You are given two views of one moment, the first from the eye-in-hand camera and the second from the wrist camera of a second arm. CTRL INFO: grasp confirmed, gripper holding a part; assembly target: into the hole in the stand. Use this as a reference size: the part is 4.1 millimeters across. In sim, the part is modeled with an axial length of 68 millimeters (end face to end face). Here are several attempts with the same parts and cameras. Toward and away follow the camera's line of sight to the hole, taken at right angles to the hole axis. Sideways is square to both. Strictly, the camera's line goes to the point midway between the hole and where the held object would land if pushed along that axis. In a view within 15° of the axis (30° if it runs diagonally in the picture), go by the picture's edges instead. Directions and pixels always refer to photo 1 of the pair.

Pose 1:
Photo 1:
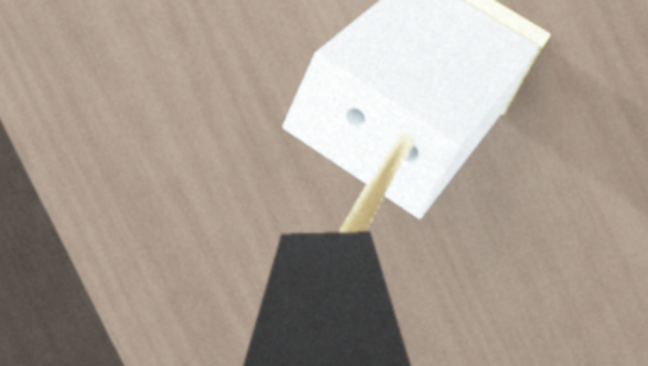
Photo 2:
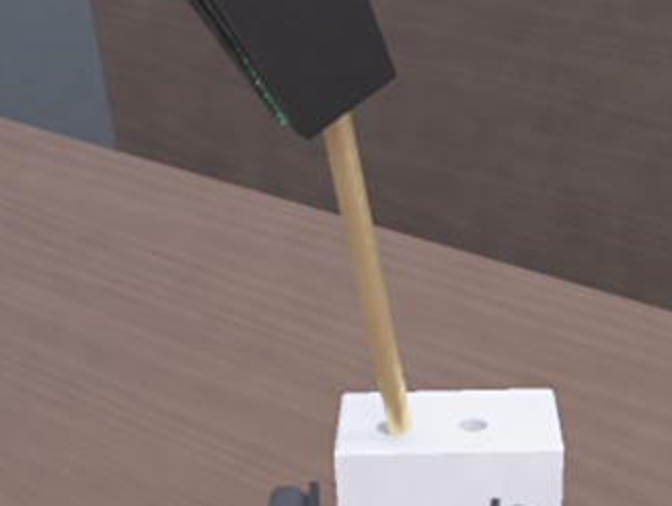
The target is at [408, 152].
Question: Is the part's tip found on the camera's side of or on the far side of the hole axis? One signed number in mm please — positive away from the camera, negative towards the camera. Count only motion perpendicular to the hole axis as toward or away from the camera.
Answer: -2

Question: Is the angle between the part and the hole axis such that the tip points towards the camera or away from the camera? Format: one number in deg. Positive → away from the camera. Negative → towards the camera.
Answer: 9

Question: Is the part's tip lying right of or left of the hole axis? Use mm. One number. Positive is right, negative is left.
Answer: -2
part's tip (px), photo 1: [404, 141]

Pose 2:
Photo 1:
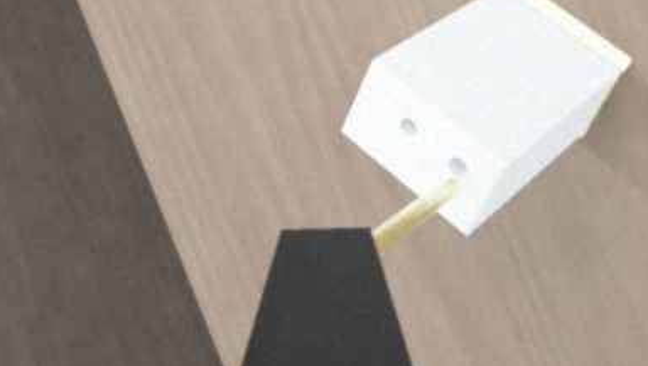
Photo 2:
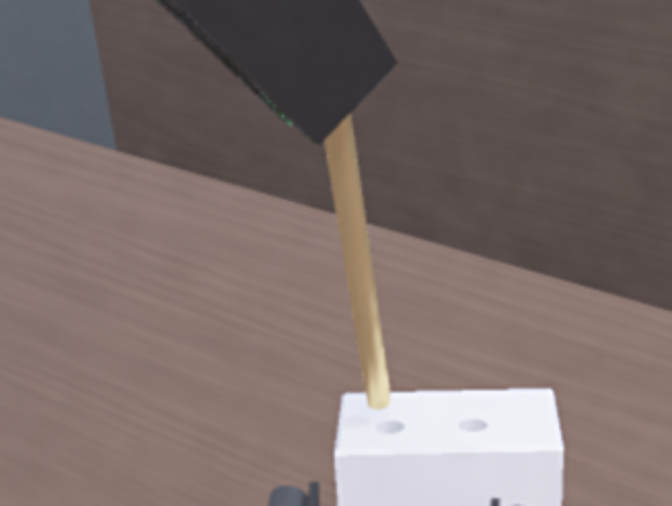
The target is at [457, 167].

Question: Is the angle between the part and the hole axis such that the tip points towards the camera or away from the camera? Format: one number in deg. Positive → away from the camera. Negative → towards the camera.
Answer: 15

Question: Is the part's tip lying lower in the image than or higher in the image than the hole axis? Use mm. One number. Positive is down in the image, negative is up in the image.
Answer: 2
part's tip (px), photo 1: [451, 187]

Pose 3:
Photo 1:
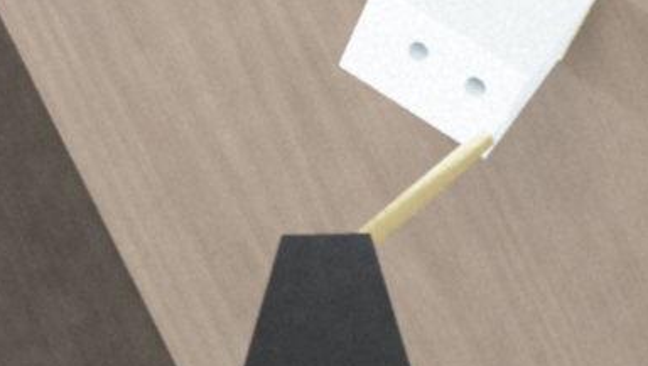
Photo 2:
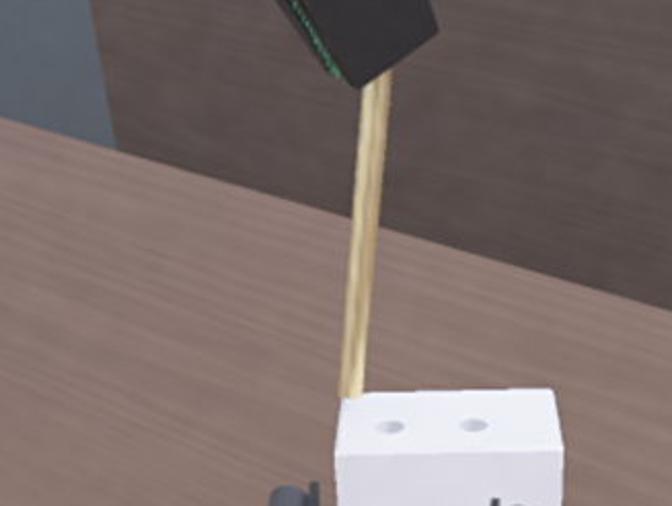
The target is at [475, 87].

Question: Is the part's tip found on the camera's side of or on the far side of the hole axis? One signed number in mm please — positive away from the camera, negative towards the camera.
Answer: 7

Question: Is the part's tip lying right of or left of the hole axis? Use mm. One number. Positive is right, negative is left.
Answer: 8
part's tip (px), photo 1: [485, 138]
